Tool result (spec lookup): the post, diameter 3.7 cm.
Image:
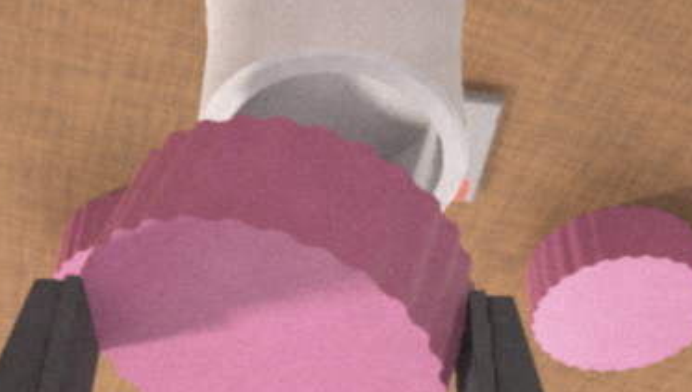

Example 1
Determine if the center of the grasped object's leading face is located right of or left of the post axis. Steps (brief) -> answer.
Leading end at (300, 257), post at (332, 163)
Gap along the axis ≈ 17.7 mm
Pushed straight on, it lands at (305, 160)
Its miss has a component of 27.6 px left
Scale that way ≈ 7.38 px/mm
Offset = 27.6 / 7.38 = 3.7 mm
Answer: left
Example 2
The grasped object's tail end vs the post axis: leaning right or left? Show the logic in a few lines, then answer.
Leading end at (300, 257)
10 mm back along its center line: (276, 316)
If it were straight, that would be at (298, 319)
The difference has a component of 22.2 px left
At about 8.37 px/mm, that's 22.2 / 8.37 = 2.7 mm
Its tail end leans asin(2.7 / 10) = 16° that way, so its leading end points right
Answer: left
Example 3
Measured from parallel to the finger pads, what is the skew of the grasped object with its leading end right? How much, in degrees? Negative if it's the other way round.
15
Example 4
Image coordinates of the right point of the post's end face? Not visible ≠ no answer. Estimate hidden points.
(461, 169)
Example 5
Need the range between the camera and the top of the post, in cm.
14.7 cm
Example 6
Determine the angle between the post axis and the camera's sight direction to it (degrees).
43
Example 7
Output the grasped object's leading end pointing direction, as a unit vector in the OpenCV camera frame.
[0.24, -0.77, 0.59]
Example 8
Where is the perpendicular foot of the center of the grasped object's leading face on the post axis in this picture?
(330, 259)
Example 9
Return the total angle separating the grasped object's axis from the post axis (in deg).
15
